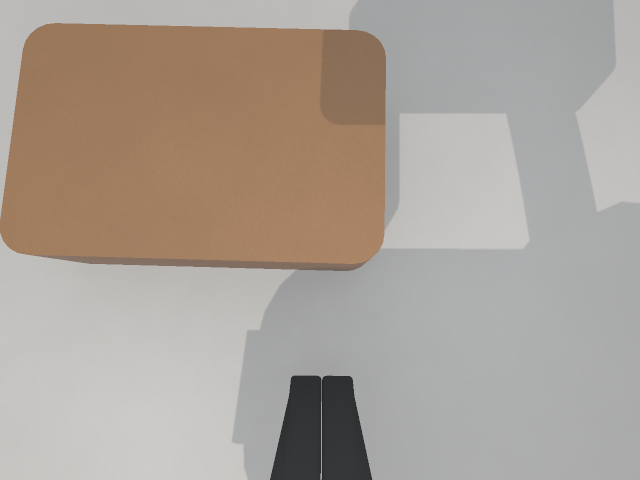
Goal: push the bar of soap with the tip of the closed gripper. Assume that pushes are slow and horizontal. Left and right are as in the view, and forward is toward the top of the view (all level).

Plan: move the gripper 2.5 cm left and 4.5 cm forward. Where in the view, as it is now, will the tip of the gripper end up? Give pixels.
[220, 202]

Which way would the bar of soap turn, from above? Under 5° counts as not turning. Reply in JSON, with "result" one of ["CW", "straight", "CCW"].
{"result": "straight"}
